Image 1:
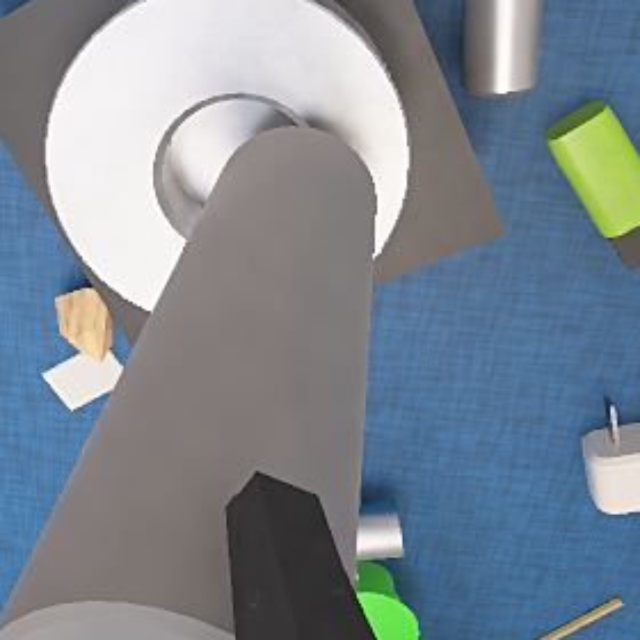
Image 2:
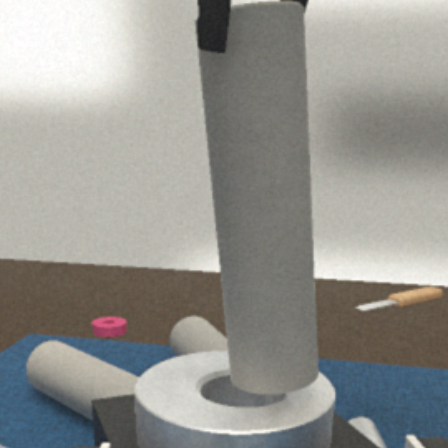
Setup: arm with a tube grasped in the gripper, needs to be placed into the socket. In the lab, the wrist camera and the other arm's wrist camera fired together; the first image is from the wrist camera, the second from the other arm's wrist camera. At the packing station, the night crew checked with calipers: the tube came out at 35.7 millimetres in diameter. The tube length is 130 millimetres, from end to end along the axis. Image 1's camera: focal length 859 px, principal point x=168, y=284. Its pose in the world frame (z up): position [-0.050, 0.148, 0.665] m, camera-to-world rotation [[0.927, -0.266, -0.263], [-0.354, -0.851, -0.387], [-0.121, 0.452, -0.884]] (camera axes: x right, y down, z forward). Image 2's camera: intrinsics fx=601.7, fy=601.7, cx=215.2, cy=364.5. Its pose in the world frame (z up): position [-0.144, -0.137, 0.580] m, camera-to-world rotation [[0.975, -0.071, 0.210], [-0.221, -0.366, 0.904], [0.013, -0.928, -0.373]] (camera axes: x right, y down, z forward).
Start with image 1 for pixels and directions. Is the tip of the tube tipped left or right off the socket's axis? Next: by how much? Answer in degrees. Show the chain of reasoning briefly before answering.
Tip at x=294, y=203
50 mm back along its center line: x=264, y=316
If it were straight, that would be at x=297, y=311
The difference has a component of 32.5 px left
At about 5.87 px/mm, that's 32.5 / 5.87 = 5.5 mm
Its back end leans asin(5.5 / 50) = 6° that way, so its tip points right
=> 6° right
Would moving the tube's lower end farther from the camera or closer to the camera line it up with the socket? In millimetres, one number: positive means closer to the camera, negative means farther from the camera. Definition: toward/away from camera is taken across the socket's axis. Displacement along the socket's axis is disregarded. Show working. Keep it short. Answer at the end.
Image 1: tip at x=294, y=203, socket at x=238, y=179
Image 2: tip at x=274, y=375, socket at x=242, y=386
Let g be the gap along the axis, d the offset away from image 1's camera, and s the offset to the right in image 1
s ≈ 12.9 mm
In image 1 it looks 3.7 mm out along the axis: 0.34 g + 0.93 d - 0.09 s = 3.7
In image 2 it looks 5.2 mm out along the axis: 0.91 g - 0.4 d - 0.04 s = 5.2
Solving: g = 7.4 mm, d = 2.5 mm
=> 2.5
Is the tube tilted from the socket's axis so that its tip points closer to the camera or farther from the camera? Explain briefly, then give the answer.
If it were straight, the tube would be seen about 22° from end-on
It's seen about 24° from end-on
Its back end leans 24 - 22 = 2° farther from the camera, so its tip points closer to the camera
=> Closer
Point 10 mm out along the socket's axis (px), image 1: x=236, y=194
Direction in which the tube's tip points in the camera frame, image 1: [0.23, -0.47, 0.85]
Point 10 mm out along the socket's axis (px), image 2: x=243, y=364
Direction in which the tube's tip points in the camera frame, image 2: [0.10, 0.92, 0.38]
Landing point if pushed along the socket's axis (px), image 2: x=273, y=391
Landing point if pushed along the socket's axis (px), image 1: x=294, y=191
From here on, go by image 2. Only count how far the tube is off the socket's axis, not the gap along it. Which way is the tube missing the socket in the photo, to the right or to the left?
It's missing it to the right.
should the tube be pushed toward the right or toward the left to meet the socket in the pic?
toward the left
